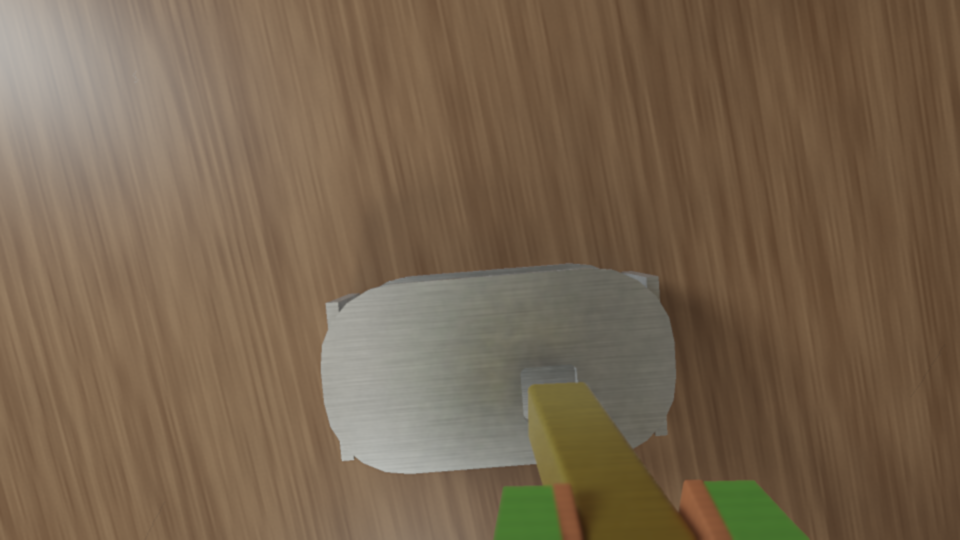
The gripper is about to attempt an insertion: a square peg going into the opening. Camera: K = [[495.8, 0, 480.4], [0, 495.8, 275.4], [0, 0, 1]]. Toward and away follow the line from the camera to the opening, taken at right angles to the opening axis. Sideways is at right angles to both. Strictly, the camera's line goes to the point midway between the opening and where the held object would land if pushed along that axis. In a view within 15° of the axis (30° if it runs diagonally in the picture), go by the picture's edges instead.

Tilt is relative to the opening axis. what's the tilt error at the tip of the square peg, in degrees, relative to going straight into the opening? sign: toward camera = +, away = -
+4°
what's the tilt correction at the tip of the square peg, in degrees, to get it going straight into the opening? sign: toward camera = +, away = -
-4°
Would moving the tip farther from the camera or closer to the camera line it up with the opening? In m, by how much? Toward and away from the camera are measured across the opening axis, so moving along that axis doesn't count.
0.000 m
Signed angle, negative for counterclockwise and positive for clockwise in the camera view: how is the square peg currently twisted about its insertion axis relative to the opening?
3°
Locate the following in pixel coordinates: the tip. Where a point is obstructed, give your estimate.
[557, 410]
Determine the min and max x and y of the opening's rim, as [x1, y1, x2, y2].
[520, 364, 579, 423]
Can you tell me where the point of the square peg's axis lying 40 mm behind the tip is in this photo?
[612, 526]
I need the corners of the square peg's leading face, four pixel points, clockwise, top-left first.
[530, 386], [583, 384], [583, 434], [531, 436]
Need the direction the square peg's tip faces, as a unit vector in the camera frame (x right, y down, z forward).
[-0.04, -0.13, 0.99]
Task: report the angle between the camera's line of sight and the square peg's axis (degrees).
25 degrees
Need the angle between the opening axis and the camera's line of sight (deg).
19 degrees
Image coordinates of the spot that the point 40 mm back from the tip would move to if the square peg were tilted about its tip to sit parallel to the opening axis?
[601, 508]
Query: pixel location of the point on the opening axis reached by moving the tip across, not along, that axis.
[557, 410]
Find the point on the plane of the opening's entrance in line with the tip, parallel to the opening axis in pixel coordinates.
[550, 394]
